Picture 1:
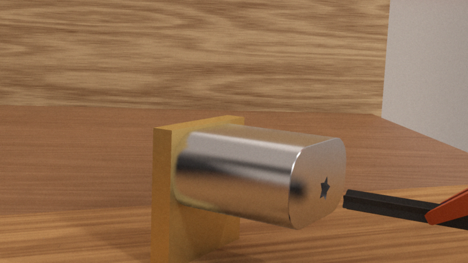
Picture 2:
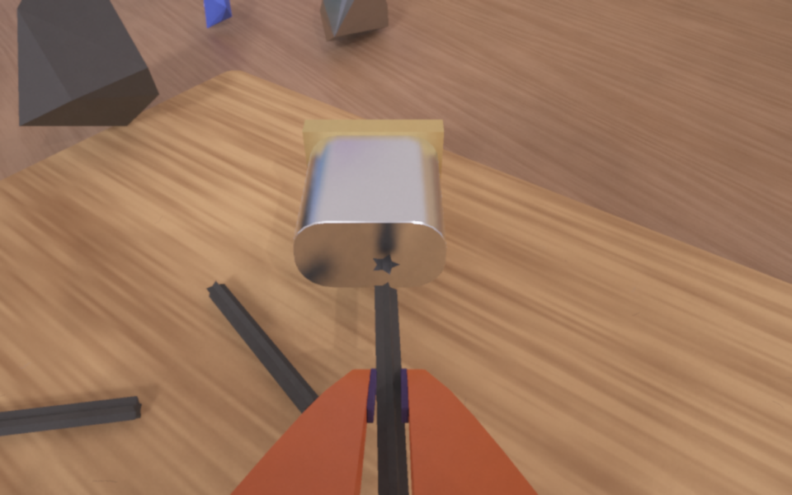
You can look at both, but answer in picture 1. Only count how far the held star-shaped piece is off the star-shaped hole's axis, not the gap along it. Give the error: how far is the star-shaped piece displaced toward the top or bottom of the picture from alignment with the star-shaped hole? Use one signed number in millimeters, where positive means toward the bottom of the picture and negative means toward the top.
+3 mm

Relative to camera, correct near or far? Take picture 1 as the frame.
Near

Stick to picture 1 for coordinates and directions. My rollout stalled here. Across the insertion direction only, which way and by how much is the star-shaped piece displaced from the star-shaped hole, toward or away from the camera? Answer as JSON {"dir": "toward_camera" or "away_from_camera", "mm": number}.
{"dir": "away_from_camera", "mm": 1}

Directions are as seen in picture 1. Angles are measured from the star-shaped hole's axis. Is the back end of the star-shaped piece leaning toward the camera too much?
No

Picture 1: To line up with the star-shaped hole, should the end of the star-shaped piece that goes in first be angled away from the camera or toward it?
away

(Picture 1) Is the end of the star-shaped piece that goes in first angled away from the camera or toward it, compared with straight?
toward
